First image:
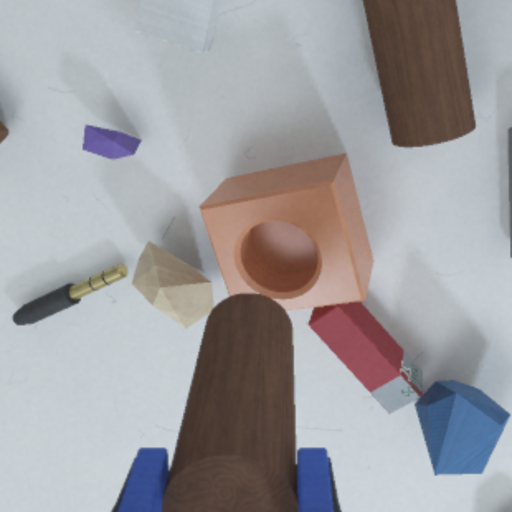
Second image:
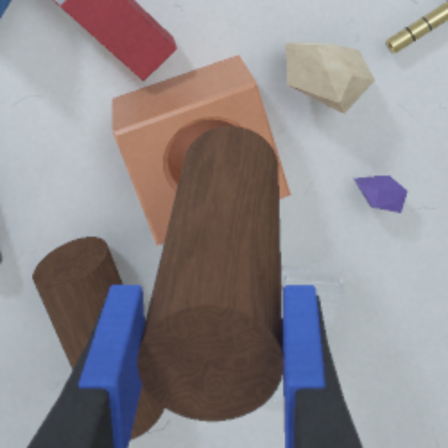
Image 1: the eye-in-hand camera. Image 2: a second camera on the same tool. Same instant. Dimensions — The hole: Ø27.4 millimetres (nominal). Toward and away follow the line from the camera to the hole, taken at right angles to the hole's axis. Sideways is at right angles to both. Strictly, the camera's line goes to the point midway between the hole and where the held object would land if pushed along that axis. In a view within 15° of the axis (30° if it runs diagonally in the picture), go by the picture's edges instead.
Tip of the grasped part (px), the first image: [249, 332]
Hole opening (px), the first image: [277, 259]
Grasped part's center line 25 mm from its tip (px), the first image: [244, 379]
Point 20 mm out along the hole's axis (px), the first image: [262, 287]
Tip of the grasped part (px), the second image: [230, 168]
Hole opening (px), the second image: [210, 160]
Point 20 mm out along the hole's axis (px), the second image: [219, 189]
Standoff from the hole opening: 2.9 cm
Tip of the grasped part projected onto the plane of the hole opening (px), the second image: [215, 128]
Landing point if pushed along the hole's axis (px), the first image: [272, 287]
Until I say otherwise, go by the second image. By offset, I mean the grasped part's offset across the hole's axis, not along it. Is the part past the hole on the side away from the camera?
No
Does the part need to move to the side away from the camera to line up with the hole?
Yes
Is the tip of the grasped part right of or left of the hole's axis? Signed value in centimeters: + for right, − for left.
0.5
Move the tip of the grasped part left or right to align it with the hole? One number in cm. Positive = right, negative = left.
-0.5
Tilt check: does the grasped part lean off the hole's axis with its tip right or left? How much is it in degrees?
13.4° right
